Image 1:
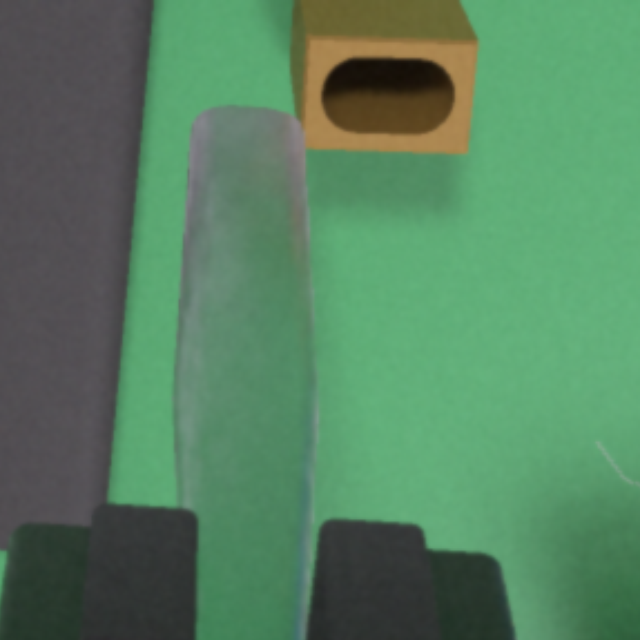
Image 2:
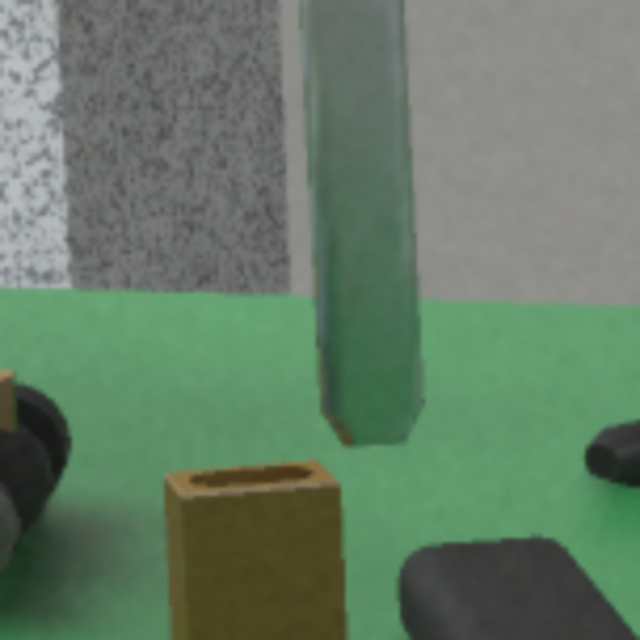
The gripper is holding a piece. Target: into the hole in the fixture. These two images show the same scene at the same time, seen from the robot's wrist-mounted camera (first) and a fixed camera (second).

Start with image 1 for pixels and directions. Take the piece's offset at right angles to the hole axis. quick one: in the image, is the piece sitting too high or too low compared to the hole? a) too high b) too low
b
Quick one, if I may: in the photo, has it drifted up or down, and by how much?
Down, 2.4 mm
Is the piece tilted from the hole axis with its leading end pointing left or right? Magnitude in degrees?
right, 1 degree
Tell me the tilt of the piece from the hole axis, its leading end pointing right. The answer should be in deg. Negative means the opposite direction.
1
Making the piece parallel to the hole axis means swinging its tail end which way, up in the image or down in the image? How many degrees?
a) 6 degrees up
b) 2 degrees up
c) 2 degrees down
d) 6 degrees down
a
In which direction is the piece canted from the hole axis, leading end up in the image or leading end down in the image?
up
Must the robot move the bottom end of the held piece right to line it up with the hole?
yes
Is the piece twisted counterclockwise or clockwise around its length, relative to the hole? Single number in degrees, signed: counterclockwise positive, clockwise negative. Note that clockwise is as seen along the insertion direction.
-2
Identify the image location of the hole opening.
[388, 96]
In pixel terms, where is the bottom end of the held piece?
[247, 122]
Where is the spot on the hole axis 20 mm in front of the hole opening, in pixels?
[402, 147]
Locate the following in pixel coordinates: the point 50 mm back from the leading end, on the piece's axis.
[246, 334]
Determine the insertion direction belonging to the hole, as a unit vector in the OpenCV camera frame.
[0.04, -0.48, 0.88]
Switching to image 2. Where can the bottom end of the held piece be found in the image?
[374, 443]
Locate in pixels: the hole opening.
[251, 476]
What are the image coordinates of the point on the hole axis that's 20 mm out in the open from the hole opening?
[243, 294]
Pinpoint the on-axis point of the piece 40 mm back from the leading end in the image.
[355, 77]
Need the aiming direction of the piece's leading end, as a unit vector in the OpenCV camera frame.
[0.04, 0.99, 0.12]
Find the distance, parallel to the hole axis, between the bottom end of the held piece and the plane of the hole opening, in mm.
1.9 mm
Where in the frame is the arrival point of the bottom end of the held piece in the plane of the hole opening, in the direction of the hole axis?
[374, 460]
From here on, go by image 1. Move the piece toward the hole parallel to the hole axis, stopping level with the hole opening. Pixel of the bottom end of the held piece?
[247, 117]
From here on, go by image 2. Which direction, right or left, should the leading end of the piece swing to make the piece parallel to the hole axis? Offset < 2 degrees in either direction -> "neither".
neither
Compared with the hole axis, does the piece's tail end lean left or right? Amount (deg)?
left, 1 degree
